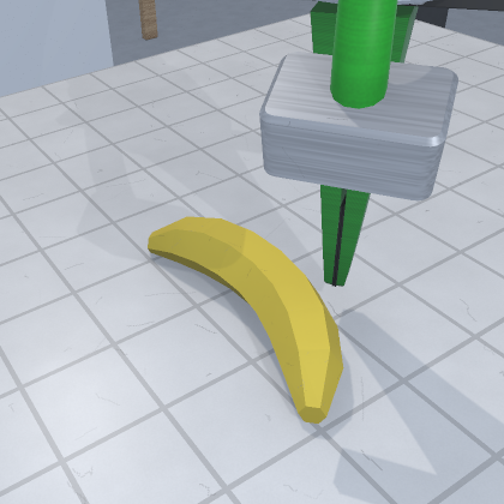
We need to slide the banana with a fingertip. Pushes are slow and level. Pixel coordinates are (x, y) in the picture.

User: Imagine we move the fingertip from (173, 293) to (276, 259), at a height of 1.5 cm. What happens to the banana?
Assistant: It slides, and turns clockwise by about 30° (seen from above).
